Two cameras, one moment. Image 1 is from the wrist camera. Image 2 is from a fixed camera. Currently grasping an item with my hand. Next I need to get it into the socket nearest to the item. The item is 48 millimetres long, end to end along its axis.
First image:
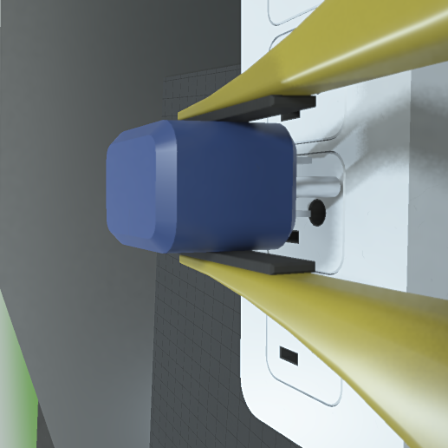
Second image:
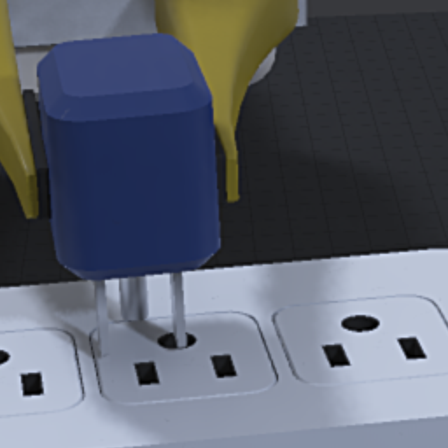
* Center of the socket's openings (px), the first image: [301, 212]
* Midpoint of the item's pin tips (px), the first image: [318, 187]
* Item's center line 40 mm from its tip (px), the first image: [161, 187]
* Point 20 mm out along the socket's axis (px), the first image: [229, 214]
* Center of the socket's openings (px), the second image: [181, 355]
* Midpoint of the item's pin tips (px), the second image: [138, 331]
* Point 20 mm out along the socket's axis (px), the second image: [176, 244]
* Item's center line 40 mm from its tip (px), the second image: [123, 108]
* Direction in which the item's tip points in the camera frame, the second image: [0.06, 0.95, 0.30]
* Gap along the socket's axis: 0.0013 m
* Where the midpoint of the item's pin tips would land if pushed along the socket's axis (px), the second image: [139, 338]
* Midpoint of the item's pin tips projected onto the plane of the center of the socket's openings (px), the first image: [322, 187]
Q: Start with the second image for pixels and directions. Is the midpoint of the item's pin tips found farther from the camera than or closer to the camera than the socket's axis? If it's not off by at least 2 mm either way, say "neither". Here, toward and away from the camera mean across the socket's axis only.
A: Farther
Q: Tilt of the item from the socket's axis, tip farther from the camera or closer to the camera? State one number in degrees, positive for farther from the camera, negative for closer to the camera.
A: -1
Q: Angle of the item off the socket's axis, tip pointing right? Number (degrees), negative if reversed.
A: 1
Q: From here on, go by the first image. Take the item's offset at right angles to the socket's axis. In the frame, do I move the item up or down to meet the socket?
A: down
